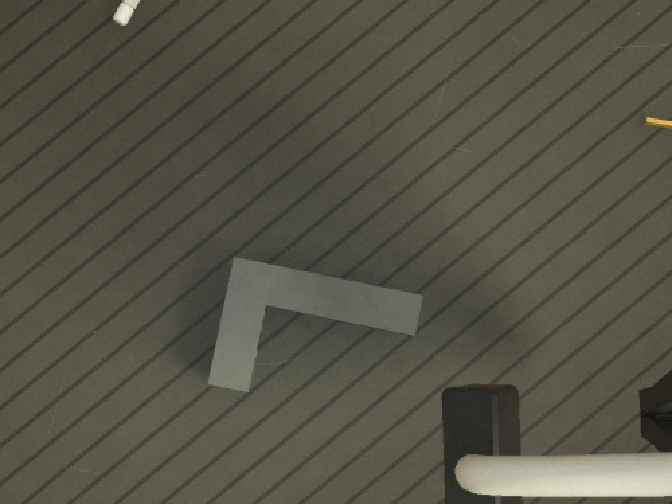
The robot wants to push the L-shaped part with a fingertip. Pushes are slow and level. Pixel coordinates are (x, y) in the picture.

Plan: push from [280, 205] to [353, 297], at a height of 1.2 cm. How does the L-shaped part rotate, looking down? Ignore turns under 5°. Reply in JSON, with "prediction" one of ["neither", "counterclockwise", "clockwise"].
{"prediction": "clockwise"}
